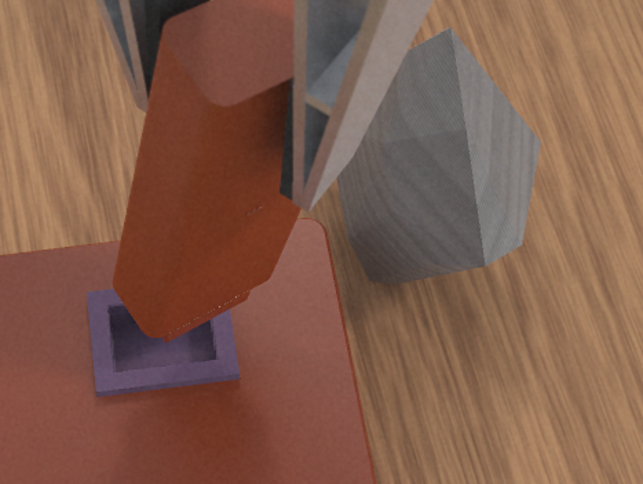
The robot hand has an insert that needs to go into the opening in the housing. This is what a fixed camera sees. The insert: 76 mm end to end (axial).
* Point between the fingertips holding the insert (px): (244, 131)
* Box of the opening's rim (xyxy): [107, 293, 217, 371]

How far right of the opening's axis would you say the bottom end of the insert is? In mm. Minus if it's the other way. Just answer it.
6

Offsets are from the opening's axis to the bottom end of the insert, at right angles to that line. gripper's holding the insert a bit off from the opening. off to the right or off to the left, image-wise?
to the right
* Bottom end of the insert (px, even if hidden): (187, 296)
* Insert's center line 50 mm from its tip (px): (237, 143)

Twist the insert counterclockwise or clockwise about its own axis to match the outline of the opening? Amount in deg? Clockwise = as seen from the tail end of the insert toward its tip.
Clockwise, 27°

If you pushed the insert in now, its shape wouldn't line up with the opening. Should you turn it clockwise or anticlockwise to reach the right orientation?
Turn it clockwise.
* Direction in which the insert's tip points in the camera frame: [-0.17, 0.35, 0.92]

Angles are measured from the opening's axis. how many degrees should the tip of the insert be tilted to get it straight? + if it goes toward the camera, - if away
+5°

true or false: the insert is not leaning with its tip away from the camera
false
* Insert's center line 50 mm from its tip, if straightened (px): (170, 120)
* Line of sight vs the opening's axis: 30°
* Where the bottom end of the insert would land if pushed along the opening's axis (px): (190, 330)

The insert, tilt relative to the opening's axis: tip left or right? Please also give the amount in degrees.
Left, 11°

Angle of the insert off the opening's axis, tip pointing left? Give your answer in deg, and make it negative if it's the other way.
11
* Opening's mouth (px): (161, 332)

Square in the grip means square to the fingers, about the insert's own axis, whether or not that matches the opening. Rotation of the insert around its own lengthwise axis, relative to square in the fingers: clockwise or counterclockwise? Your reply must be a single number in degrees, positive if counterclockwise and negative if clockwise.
-20
